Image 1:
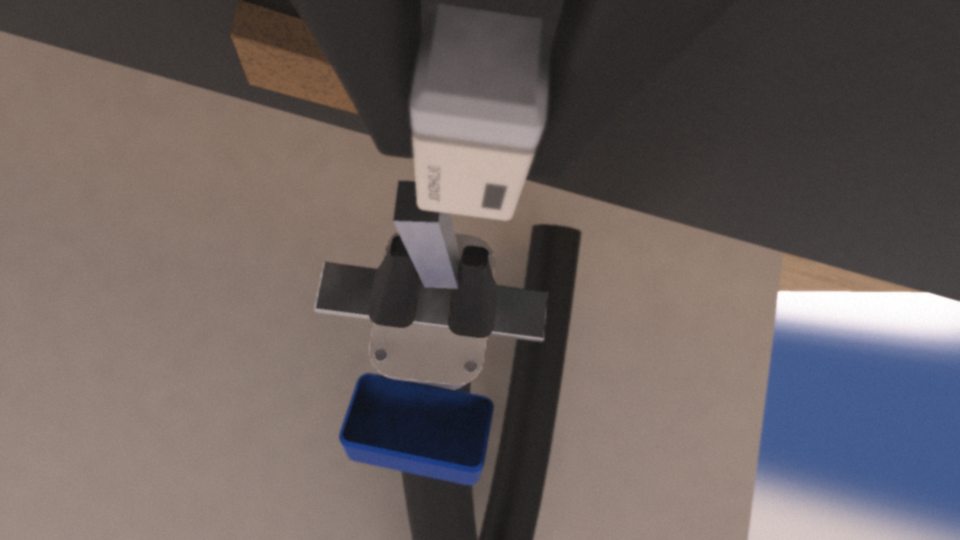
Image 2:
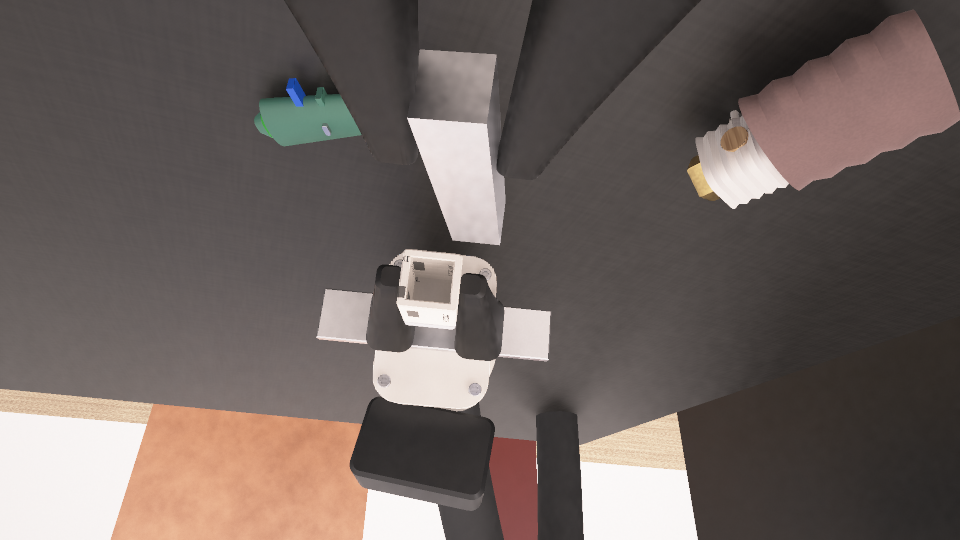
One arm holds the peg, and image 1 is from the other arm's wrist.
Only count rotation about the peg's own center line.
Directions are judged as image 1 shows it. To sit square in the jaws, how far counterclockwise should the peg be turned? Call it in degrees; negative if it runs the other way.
-2

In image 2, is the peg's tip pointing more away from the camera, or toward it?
away
